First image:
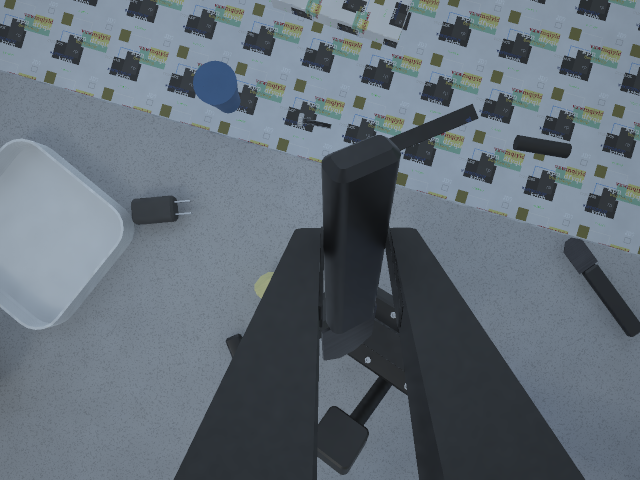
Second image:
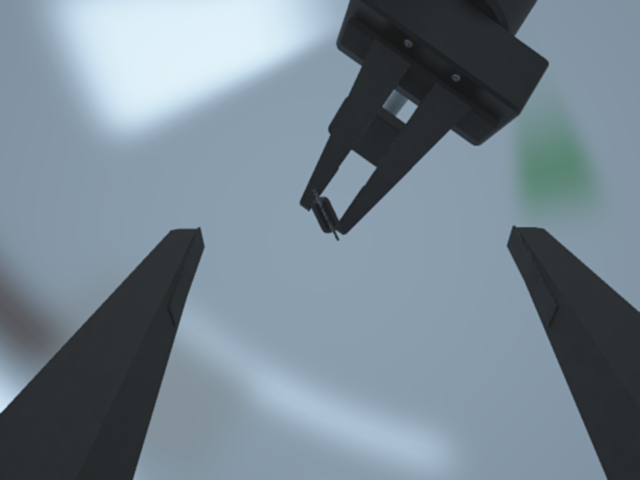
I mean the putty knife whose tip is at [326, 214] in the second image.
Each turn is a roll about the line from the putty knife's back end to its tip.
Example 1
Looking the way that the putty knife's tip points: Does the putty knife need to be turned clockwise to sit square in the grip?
Yes
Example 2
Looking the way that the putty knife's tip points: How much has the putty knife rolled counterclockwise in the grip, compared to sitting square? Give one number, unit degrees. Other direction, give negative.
29.4
